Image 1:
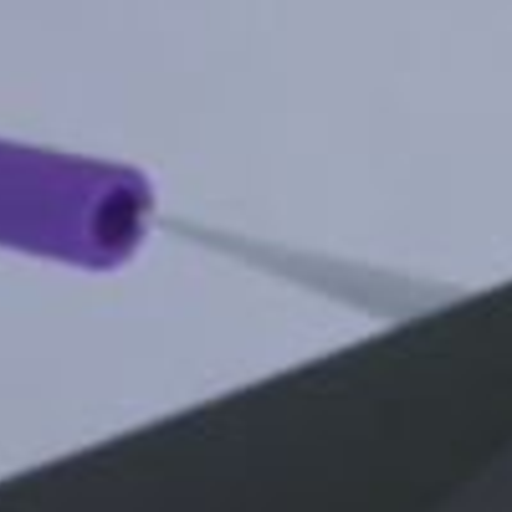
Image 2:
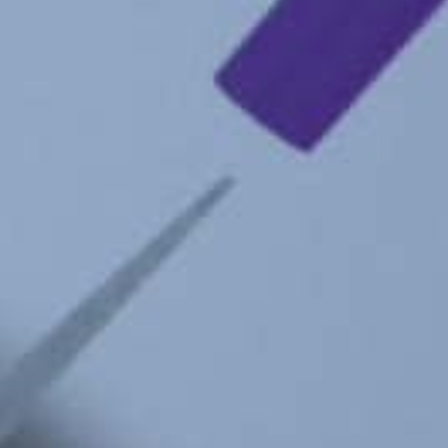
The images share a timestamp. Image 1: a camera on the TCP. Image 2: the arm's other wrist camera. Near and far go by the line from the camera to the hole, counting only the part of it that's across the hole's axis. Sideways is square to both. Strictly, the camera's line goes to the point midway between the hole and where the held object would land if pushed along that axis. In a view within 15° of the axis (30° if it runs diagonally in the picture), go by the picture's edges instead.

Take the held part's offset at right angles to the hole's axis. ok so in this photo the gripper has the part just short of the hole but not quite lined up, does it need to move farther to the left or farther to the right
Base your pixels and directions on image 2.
farther to the left

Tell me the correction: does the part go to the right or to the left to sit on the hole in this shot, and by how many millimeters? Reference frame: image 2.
To the left, 1.8 millimeters

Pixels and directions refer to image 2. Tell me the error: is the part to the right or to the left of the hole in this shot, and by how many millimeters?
To the right, 1.8 millimeters

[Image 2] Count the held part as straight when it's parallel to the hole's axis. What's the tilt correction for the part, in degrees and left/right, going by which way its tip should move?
4° left

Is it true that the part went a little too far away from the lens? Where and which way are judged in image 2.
No
